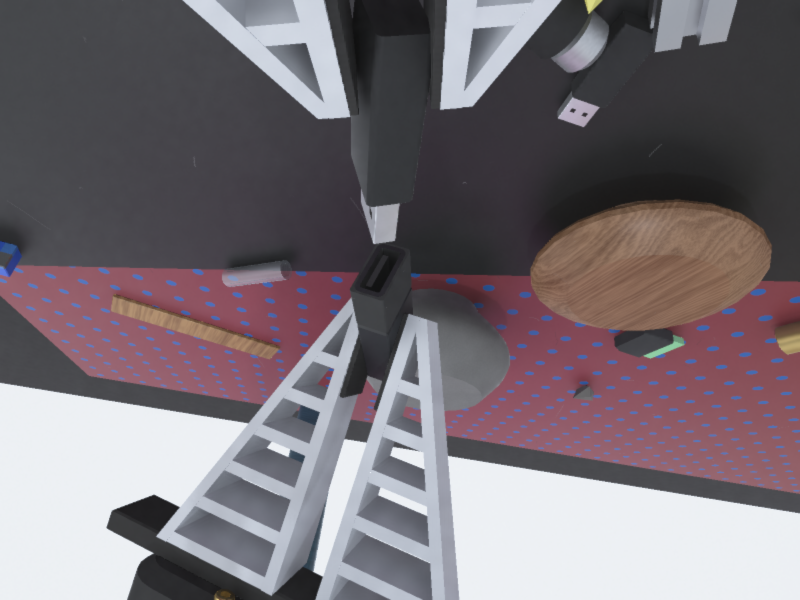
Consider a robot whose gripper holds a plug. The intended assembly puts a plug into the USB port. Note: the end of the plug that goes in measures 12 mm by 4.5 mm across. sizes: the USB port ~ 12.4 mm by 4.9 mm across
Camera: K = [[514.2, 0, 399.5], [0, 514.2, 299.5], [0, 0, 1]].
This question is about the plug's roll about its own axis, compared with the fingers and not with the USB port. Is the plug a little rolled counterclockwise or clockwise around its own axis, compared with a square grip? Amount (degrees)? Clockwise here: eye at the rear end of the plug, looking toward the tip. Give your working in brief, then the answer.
Across its tip, its midline runs from (366,222) to (388,219)
Square in the fingers, that would run from (366,220) to (388,220)
So it's rolled about 12° counterclockwise
Final answer: counterclockwise, 12 deg

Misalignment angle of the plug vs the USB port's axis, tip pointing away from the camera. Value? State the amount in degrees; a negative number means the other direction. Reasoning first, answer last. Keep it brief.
Tip at (377,220)
30 mm back along its center line: (387,92)
If it were straight, that would be at (361,85)
The difference has a component of 8.0 px closer to the camera
At about 3.58 px/mm, that's 8.0 / 3.58 = 2.2 mm
Its rear end leans asin(2.2 / 30) = 4° that way, so its tip points farther from the camera
Final answer: 4

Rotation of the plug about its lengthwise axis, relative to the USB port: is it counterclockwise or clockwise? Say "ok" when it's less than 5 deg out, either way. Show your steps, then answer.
Across its tip, its midline runs from (366,222) to (388,219)
Matched to the USB port, that would run from (367,216) to (387,224)
So it's rolled about 38° counterclockwise
Final answer: counterclockwise

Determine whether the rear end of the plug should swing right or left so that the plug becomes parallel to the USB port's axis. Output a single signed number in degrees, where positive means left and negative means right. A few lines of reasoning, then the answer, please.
Tip at (377,220)
30 mm back along its center line: (387,92)
If it were straight, that would be at (361,85)
The difference has a component of 24.2 px right
At about 6.36 px/mm, that's 24.2 / 6.36 = 3.8 mm
Its rear end leans asin(3.8 / 30) = 7° that way, so its tip points left
Final answer: 7

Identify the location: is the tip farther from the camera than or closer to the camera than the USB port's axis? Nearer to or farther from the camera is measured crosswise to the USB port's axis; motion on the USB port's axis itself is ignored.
farther
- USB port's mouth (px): (380,269)
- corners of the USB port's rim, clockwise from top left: (381,247), (401,252), (379,293), (358,286)
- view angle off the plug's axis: 41 deg
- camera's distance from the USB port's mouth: 11.6 cm
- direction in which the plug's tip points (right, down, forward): [-0.09, 0.54, 0.84]
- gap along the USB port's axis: 13.7 mm
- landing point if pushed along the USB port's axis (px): (382,263)
